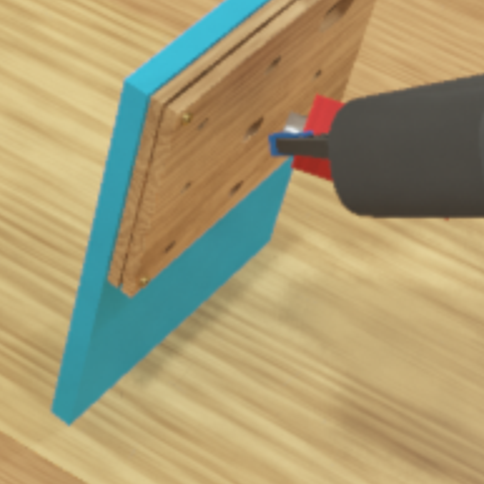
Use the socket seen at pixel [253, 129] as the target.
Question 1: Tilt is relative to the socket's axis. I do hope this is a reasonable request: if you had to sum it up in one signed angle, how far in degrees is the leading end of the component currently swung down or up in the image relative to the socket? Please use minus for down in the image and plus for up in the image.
-15°
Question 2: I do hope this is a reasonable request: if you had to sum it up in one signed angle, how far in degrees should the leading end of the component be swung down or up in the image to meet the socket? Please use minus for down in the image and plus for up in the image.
+15°
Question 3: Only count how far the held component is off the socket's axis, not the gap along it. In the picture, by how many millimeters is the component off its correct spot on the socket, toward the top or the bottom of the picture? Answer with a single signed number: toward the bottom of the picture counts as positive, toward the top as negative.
-8 mm
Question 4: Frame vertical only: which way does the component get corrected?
Toward the bottom
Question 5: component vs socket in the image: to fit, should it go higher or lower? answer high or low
low
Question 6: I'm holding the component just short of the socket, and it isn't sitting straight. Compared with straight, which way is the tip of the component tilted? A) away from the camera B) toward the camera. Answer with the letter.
B
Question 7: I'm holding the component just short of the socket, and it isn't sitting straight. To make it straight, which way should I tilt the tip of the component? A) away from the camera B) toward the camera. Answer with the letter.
A
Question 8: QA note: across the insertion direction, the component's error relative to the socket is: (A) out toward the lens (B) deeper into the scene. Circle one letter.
A
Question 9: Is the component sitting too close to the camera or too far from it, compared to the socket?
Too close
